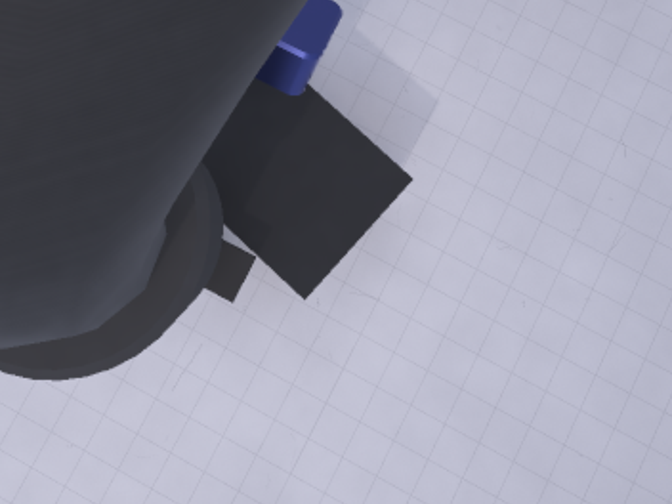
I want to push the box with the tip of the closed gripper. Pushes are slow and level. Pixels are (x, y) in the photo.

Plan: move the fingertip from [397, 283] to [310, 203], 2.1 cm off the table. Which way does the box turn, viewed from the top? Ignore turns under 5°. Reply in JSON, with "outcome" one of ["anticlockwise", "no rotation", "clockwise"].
{"outcome": "no rotation"}
